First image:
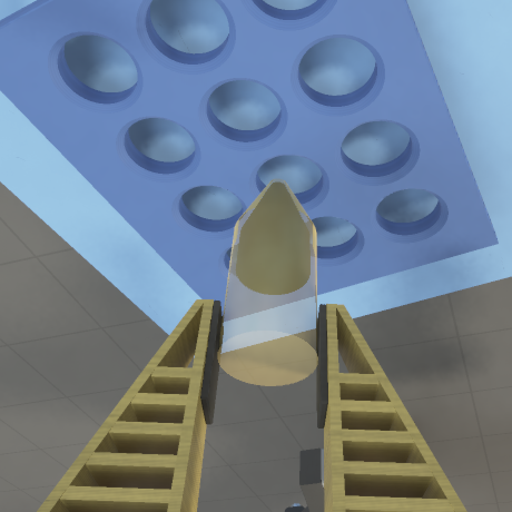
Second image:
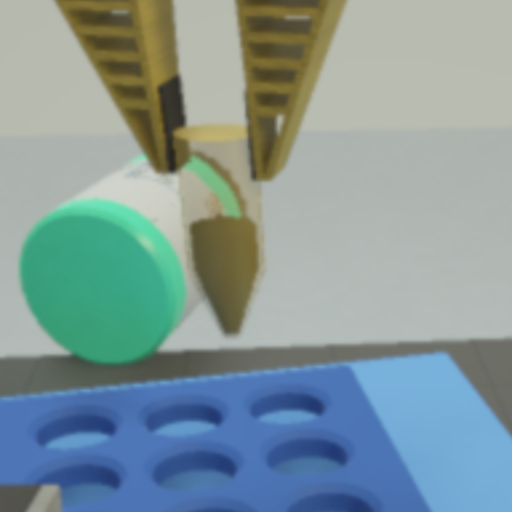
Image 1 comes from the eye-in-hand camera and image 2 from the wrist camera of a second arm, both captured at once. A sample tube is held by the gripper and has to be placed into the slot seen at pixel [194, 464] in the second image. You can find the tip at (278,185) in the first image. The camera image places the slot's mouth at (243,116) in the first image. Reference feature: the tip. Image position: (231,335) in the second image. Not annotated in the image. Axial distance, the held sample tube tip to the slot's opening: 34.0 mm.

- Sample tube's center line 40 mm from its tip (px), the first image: (269,332)
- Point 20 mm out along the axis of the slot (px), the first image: (236,161)
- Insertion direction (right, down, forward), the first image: [0.02, -0.67, 0.74]
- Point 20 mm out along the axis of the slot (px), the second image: (185,393)
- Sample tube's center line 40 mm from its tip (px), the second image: (217,159)
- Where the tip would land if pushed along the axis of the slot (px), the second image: (242,460)
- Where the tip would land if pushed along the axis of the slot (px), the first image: (283,103)
